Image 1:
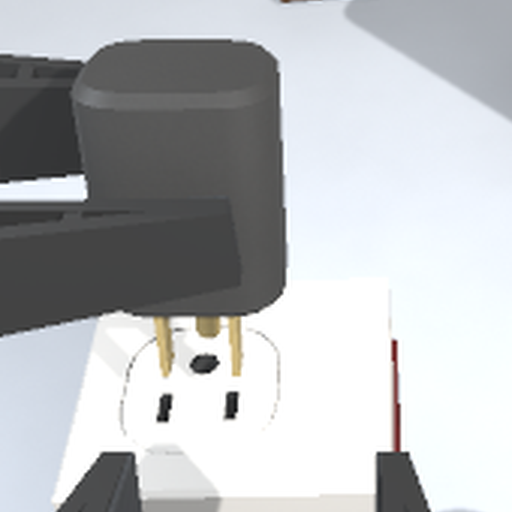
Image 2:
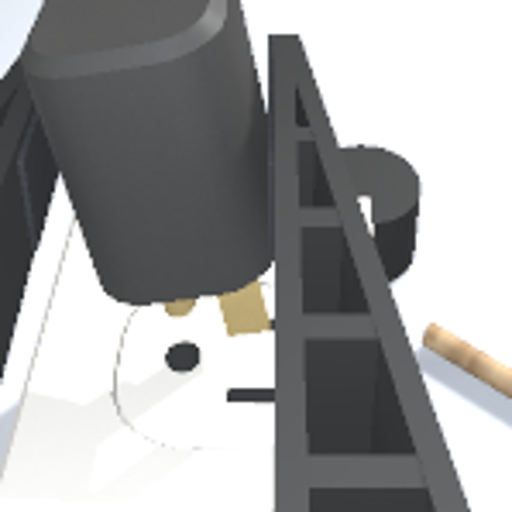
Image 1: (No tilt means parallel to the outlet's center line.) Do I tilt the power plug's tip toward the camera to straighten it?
No.

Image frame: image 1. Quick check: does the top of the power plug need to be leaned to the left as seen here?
Yes.

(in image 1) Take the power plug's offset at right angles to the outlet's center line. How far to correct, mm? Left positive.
2.4 mm
